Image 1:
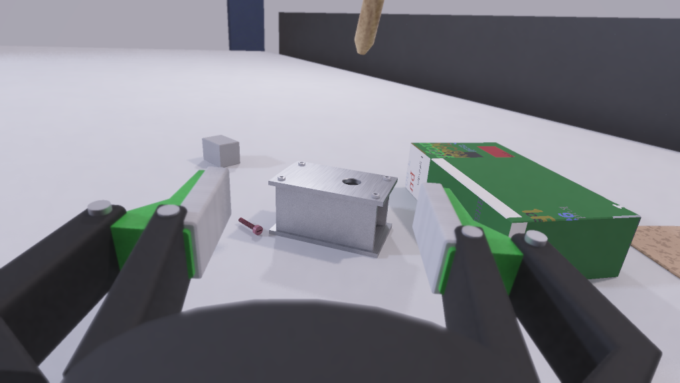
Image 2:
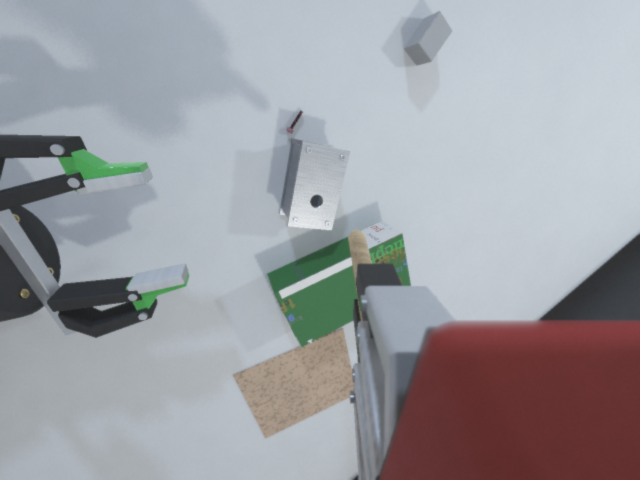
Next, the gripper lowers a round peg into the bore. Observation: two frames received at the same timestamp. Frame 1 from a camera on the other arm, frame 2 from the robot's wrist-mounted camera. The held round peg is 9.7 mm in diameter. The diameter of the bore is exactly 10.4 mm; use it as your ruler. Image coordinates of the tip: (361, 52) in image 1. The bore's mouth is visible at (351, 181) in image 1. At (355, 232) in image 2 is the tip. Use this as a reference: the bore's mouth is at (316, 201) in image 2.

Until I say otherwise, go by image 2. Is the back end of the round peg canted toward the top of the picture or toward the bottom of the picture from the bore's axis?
down

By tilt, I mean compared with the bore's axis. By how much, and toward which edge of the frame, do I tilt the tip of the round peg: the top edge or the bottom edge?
10° toward the bottom edge
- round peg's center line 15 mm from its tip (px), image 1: (368, 22)
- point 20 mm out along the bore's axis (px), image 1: (354, 147)
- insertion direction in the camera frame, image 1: [-0.06, 0.92, 0.39]
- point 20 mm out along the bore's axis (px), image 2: (325, 208)
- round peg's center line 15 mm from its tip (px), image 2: (358, 247)
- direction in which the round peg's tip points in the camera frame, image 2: [0.00, -0.55, 0.83]
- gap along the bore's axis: 69.6 mm
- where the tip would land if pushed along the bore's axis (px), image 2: (316, 201)
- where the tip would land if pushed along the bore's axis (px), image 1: (352, 181)

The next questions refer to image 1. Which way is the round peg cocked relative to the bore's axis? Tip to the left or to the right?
left

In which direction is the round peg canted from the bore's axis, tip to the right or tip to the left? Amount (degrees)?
9 degrees left
